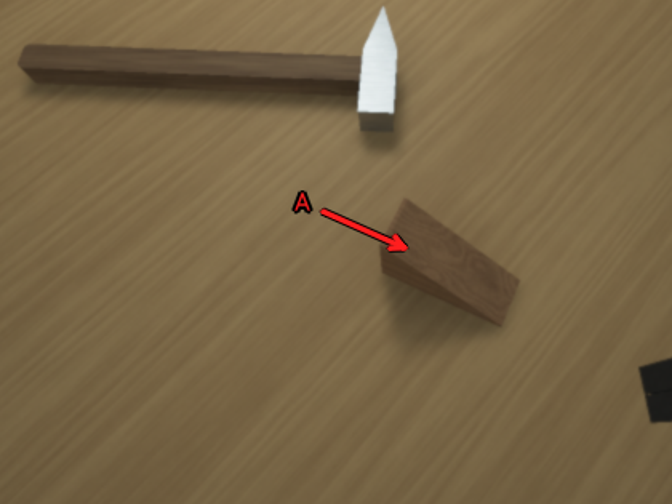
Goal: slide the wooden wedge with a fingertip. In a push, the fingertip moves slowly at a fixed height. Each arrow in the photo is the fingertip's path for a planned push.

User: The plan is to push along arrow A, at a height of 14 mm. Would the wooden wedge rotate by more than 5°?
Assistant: No
